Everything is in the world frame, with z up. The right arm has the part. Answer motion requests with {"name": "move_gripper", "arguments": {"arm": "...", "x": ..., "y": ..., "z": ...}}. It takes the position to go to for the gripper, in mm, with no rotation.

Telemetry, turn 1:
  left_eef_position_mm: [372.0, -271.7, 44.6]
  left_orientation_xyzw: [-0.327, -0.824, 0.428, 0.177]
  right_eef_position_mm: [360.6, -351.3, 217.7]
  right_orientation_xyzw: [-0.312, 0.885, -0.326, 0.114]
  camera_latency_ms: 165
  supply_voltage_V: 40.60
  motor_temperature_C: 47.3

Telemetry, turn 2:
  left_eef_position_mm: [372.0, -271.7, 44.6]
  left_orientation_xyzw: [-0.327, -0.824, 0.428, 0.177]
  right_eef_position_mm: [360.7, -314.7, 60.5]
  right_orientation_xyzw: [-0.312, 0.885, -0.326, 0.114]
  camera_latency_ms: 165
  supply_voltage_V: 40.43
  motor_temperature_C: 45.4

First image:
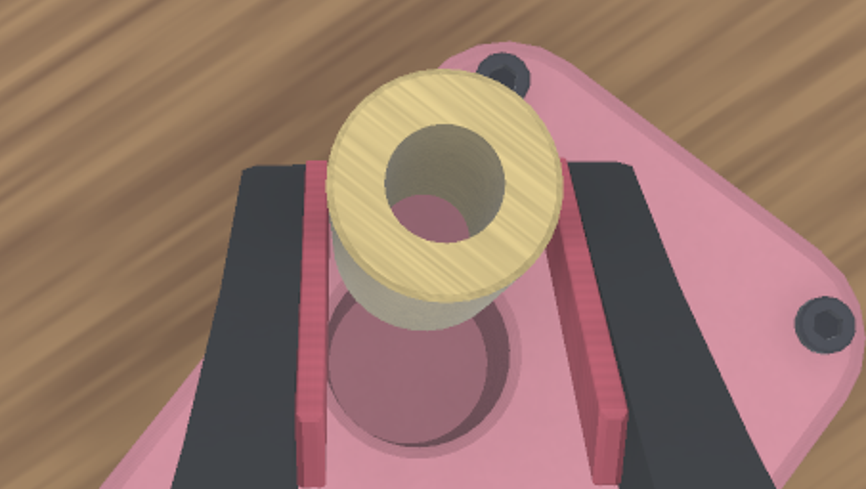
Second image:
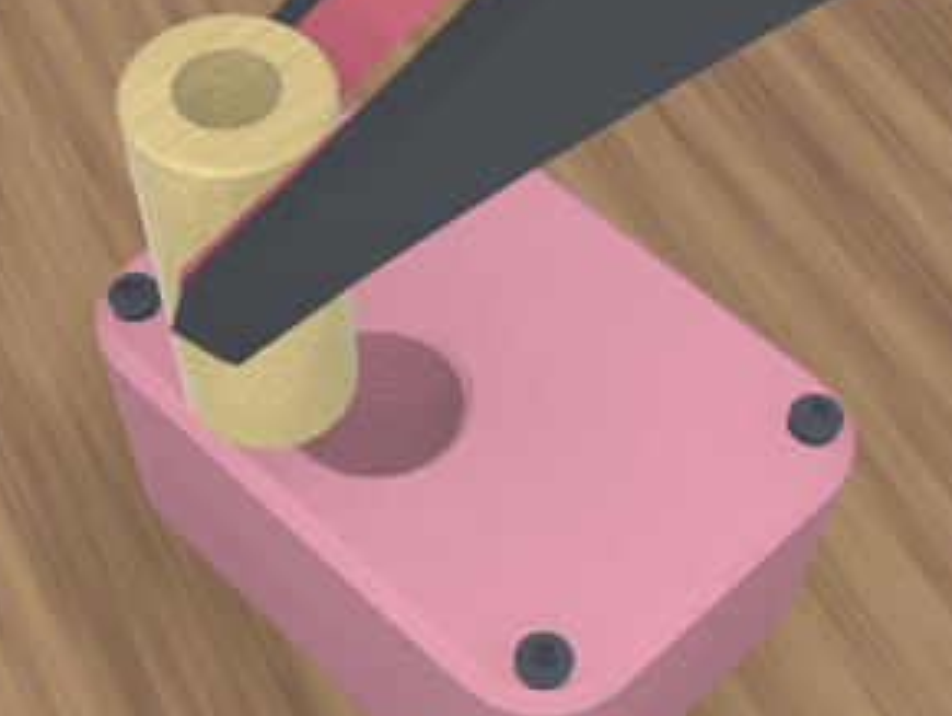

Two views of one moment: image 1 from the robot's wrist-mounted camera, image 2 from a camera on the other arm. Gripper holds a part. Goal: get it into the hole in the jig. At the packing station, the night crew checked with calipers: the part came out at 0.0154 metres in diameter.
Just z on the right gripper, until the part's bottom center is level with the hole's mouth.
{"name": "move_gripper", "arguments": {"arm": "right", "x": 360.7, "y": -314.7, "z": 60.3}}

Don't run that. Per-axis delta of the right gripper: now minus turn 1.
[0.1, 36.6, -157.2]
